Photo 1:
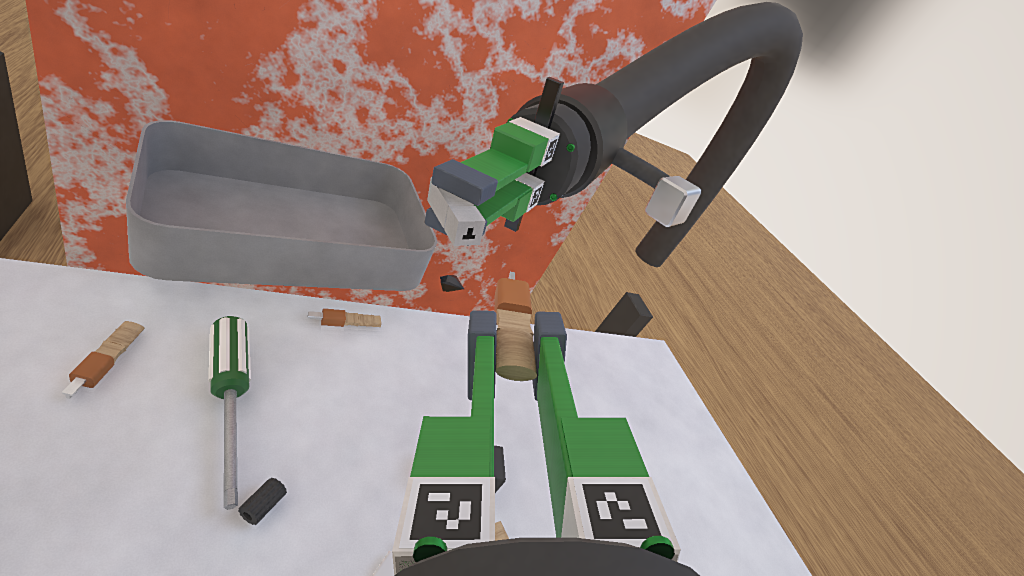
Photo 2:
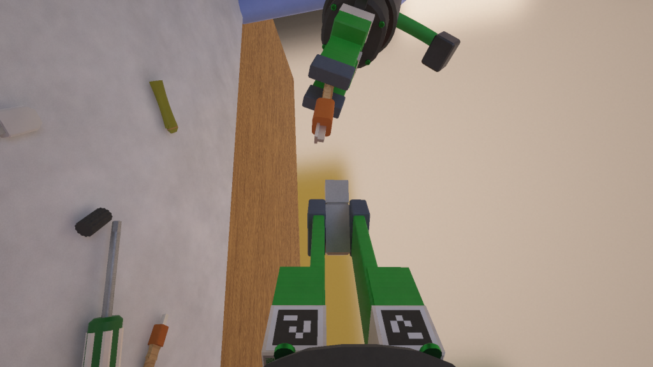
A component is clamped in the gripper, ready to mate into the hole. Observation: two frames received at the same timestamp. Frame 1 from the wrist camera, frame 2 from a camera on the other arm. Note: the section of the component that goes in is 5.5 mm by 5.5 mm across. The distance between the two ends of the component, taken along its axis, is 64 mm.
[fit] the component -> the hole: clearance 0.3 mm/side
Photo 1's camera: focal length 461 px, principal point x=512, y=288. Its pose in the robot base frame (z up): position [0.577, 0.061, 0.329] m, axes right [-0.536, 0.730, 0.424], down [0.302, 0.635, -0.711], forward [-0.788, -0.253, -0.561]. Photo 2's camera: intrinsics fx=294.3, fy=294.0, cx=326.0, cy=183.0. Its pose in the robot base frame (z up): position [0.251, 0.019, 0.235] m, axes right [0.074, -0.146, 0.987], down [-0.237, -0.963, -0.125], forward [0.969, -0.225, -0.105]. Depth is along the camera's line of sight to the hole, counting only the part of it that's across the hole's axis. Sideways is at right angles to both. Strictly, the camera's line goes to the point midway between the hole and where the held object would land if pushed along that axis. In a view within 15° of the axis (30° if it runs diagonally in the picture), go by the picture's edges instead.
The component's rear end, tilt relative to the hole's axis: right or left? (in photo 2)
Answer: Right
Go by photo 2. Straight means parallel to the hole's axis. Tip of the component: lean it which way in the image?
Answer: Right
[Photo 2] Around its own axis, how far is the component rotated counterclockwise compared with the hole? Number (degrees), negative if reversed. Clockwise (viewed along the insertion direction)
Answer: +1
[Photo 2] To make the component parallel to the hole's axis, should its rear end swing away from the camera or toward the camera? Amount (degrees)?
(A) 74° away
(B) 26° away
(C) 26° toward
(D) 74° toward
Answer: C
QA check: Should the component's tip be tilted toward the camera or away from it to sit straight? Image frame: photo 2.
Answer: The tip should be tilted 26° away from the camera.
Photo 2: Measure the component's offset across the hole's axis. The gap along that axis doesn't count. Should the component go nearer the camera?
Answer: No
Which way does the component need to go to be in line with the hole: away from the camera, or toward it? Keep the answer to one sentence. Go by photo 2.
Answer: It needs to go away from the camera.
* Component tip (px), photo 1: x=511, y=277
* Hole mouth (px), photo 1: x=469, y=233
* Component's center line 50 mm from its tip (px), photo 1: x=514, y=346
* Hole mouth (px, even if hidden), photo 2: x=336, y=182
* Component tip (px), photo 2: x=319, y=140
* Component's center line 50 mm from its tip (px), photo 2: x=328, y=91
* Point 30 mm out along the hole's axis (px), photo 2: x=335, y=135
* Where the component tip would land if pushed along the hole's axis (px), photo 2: x=319, y=175
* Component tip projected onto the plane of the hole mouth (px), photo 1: x=493, y=250
